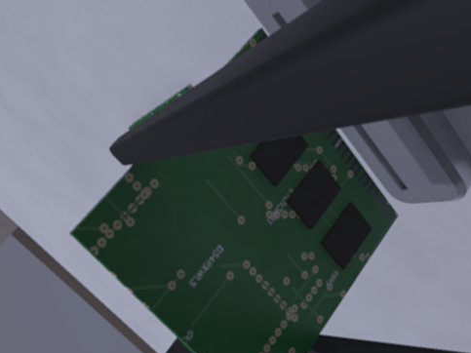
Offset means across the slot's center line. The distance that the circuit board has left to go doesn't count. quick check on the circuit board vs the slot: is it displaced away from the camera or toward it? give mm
toward the camera, 6 mm
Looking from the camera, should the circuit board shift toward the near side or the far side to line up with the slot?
Far side
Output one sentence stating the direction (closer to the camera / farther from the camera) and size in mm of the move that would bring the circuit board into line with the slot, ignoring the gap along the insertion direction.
Move it 6 mm farther from the camera.
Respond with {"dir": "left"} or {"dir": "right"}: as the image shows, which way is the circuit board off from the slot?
{"dir": "right"}
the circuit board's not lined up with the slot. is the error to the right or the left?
to the right
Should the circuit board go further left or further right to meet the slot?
left
